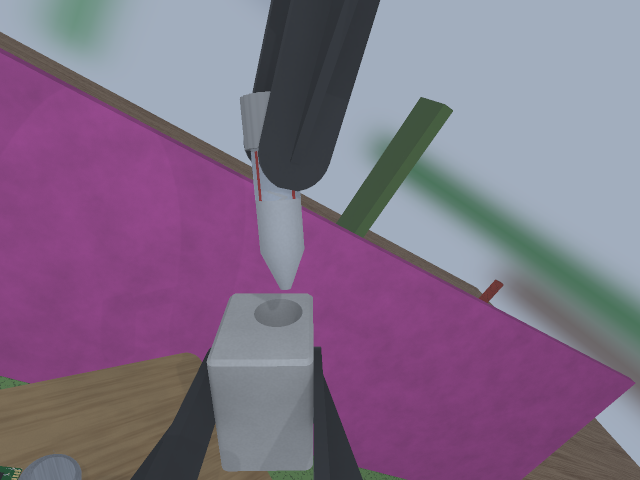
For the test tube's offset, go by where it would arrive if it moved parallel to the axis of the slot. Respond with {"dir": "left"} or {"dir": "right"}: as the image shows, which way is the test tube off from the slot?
{"dir": "right"}
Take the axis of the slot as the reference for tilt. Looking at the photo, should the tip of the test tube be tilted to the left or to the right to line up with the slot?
To the left.
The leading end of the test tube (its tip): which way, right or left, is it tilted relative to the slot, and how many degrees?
Right, 3°
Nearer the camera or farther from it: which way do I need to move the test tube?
Farther from it.
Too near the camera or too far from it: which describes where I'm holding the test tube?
Too near the camera.
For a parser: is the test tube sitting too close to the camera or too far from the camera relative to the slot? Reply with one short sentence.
It is too close to the camera.
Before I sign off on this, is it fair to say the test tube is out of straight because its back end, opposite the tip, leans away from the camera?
Yes
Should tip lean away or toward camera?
away
